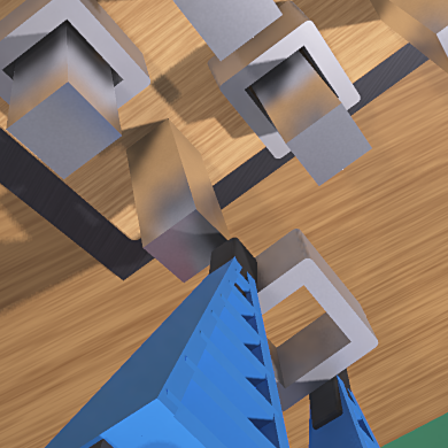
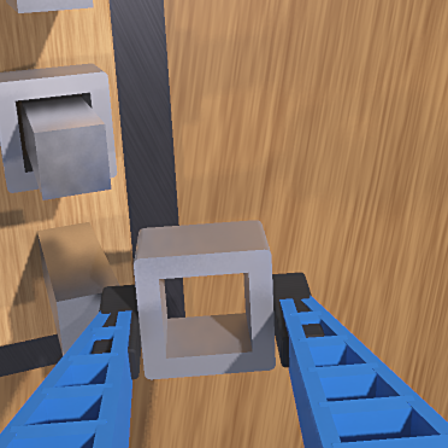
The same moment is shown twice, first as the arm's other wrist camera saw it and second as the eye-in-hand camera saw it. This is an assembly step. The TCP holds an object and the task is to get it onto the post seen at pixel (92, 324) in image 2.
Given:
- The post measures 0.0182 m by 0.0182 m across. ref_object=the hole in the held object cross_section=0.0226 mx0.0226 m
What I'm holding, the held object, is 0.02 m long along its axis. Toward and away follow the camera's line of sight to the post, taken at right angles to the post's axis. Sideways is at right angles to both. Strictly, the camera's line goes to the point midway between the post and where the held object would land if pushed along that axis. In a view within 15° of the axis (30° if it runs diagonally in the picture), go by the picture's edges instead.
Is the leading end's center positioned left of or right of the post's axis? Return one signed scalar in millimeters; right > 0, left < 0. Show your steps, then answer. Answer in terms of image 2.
Leading end at [204, 280], post at [92, 324]
Gap along the axis ≈ 6.6 mm
Pushed straight on, it lands at [196, 270]
Its miss has a component of 117.1 px right
Scale that way ≈ 3.54 px/mm
Offset = 117.1 / 3.54 = 33.1 mm
So: +33.1
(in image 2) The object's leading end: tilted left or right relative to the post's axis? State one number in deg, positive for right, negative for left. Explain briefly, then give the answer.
Leading end at [204, 280]
20 mm back along its center line: [206, 315]
If it were straight, that would be at [229, 313]
The difference has a component of 21.0 px left
At about 3.92 px/mm, that's 21.0 / 3.92 = 5.4 mm
Its tail end leans asin(5.4 / 20) = 16° that way, so its leading end points right
So: +16
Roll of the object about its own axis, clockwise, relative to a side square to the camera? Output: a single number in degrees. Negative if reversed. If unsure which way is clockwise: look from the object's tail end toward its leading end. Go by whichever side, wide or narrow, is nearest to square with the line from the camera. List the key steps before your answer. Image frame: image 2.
Across its leading end, its midline runs from [143, 284] to [264, 275]
Square to the camera, that would run from [143, 284] to [264, 275]
So it's rolled about 0°
So: 0
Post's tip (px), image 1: [189, 247]
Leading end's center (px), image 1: [284, 301]
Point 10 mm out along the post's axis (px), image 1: [196, 270]
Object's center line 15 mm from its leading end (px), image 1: [291, 327]
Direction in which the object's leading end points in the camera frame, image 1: [-0.13, -0.32, 0.94]
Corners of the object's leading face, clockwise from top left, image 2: [138, 228], [261, 219], [266, 329], [148, 338]
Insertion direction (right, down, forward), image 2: [-0.33, -0.26, 0.91]
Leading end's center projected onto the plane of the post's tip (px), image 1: [278, 286]
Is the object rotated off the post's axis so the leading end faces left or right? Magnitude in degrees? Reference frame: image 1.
5° right
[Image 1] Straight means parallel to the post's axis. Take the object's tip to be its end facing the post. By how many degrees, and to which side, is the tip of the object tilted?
5° to the right
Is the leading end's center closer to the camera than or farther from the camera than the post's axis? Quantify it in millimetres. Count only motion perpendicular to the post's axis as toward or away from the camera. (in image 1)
26.2 mm farther
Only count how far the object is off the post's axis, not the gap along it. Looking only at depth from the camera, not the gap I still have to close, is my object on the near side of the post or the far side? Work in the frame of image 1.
It's on the far side.
